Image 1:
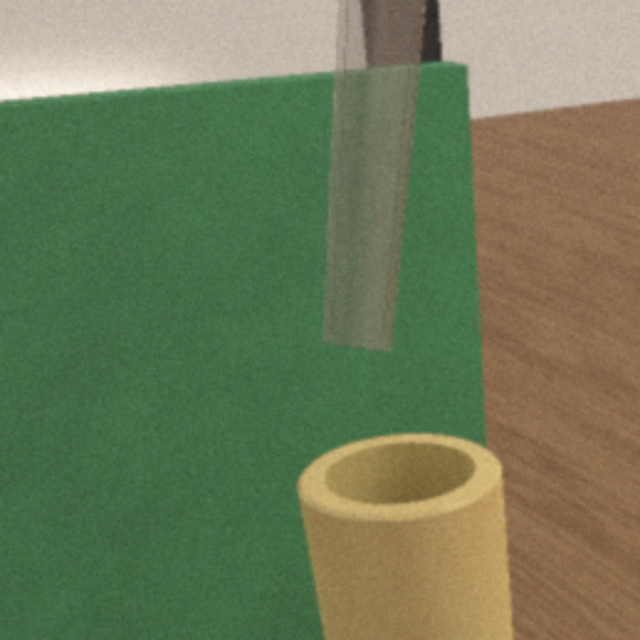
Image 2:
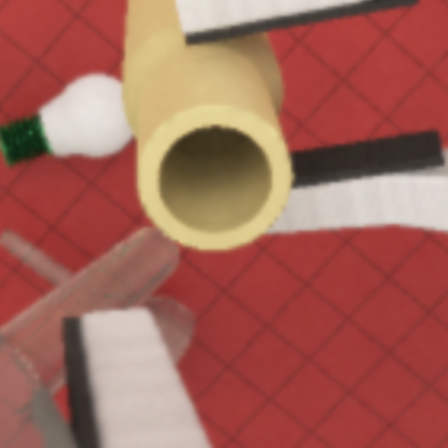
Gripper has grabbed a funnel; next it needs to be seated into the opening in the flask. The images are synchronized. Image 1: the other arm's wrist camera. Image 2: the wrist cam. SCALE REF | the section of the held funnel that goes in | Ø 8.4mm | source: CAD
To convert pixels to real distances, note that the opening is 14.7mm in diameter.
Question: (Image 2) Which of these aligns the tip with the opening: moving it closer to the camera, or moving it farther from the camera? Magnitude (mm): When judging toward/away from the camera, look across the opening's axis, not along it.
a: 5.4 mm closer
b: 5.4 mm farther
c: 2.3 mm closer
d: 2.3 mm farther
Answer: a
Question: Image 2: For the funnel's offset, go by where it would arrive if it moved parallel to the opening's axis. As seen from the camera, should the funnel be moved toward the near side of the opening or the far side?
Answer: near
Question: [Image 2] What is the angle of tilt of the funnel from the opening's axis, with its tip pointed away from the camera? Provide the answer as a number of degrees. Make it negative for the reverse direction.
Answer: 7
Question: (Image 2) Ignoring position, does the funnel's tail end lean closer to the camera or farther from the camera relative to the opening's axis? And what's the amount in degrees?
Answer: 7 degrees closer
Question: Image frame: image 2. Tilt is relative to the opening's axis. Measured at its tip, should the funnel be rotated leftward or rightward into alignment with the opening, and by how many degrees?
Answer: Leftward, 19°
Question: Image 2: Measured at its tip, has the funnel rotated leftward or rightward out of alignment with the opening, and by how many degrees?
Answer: Rightward, 19°
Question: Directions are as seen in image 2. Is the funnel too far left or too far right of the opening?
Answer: left
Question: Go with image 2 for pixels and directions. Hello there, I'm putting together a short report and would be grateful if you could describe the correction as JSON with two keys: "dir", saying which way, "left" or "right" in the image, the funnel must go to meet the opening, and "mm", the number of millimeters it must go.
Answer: {"dir": "right", "mm": 8.3}
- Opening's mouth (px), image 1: x=400, y=471
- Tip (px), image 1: x=356, y=346
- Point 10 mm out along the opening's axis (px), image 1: x=388, y=373
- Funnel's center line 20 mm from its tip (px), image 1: x=372, y=136
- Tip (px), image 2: x=153, y=253
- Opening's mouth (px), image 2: x=214, y=180
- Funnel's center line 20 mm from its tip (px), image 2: x=93, y=304
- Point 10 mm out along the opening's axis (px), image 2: x=219, y=207
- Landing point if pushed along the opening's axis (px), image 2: x=153, y=223
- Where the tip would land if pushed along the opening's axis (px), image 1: x=369, y=437
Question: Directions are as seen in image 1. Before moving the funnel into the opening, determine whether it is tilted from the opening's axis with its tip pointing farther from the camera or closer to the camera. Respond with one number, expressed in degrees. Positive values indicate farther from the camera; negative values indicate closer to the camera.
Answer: -16
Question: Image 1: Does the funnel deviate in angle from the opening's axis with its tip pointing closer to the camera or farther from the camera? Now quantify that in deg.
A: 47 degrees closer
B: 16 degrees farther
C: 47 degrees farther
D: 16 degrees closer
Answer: D
